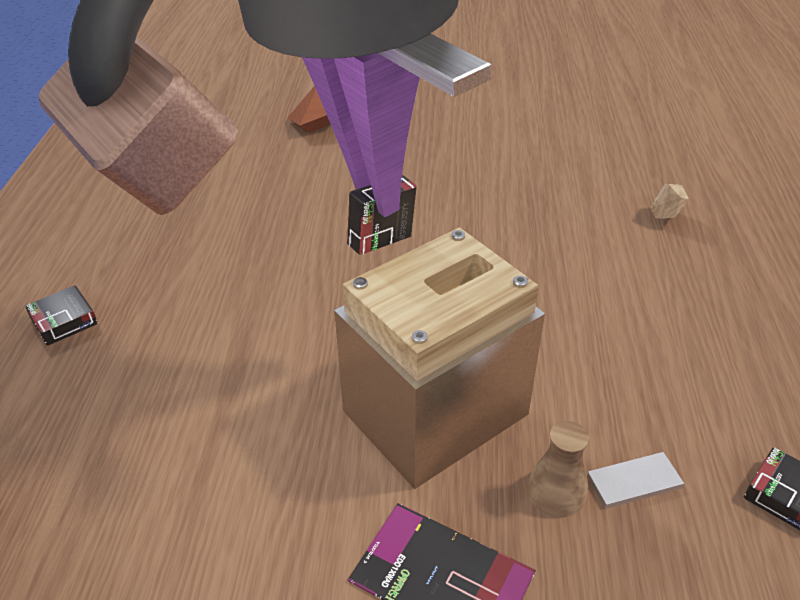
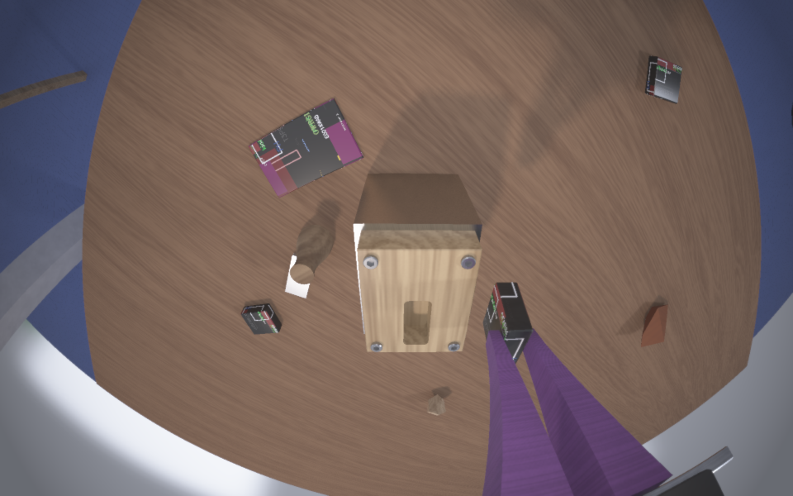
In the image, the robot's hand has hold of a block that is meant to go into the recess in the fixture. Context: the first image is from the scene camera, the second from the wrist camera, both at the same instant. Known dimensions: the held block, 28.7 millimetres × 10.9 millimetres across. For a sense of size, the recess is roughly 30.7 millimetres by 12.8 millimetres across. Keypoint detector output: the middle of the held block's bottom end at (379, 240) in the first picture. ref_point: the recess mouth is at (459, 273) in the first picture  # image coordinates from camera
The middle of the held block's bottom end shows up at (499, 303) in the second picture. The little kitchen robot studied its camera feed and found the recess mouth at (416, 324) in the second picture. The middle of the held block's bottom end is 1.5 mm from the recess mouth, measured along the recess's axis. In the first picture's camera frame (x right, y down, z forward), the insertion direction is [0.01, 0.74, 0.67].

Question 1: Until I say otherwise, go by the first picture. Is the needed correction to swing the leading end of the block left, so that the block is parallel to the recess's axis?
no

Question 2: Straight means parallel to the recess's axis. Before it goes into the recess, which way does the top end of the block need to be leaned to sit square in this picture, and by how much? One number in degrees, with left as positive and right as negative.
5°

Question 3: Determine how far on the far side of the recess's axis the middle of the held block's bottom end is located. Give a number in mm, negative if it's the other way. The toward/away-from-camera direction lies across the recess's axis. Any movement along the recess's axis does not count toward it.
+20.7

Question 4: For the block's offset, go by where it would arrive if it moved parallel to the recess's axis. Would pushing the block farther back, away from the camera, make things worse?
Yes

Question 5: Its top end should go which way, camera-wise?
Toward the camera.

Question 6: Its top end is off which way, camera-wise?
Away from the camera.
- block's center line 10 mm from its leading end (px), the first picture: (380, 221)
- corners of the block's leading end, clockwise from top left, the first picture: (347, 243), (398, 226), (410, 236), (359, 255)
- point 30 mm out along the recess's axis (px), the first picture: (462, 216)
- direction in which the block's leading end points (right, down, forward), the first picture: [-0.08, 0.77, 0.64]
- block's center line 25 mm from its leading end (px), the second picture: (510, 348)
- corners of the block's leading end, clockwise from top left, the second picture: (495, 282), (516, 282), (502, 322), (483, 322)
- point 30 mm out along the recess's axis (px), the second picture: (419, 375)
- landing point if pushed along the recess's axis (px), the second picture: (498, 301)
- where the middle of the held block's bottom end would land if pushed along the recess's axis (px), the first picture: (379, 243)

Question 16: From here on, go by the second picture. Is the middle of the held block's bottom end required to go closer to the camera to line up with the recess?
no

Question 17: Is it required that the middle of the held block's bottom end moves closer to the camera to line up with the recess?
no
